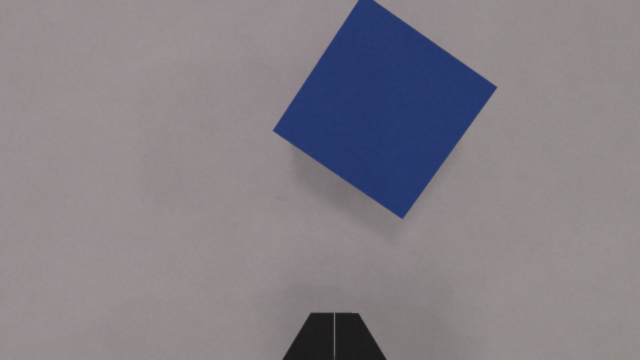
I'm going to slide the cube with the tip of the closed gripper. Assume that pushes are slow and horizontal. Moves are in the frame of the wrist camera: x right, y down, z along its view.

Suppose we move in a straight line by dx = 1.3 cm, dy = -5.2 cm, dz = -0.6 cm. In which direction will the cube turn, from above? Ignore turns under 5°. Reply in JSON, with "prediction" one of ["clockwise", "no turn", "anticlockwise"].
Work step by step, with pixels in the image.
The push goes from (334, 321) to (385, 125).
In the image, it goes mostly up.
The center of mass is at (375, 112).
The push's line passes right of the center of mass.
Pushing up, right of the center of mass, turns it counterclockwise.
Answer: {"prediction": "anticlockwise"}

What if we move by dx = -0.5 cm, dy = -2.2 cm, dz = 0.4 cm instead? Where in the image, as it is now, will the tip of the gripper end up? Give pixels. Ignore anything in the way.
(317, 236)

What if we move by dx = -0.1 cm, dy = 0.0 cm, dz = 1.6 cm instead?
(330, 304)

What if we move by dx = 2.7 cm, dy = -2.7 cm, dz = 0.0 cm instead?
(434, 221)

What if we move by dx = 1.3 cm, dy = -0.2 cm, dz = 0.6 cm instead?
(378, 308)
